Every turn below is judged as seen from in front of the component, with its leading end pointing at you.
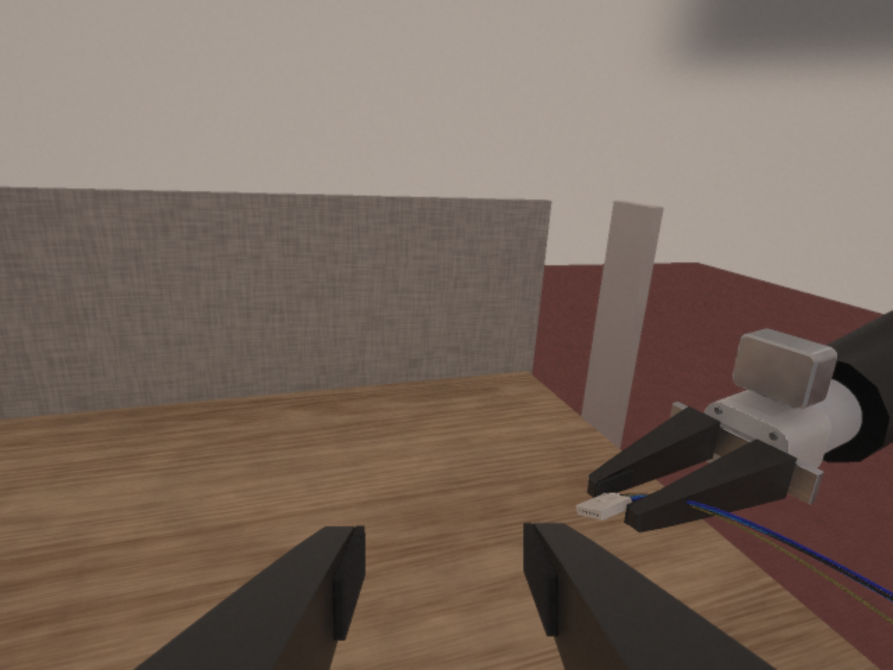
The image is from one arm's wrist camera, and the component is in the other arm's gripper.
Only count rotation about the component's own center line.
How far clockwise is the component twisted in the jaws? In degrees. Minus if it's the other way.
-27
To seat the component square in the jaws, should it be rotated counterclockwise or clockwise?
Clockwise
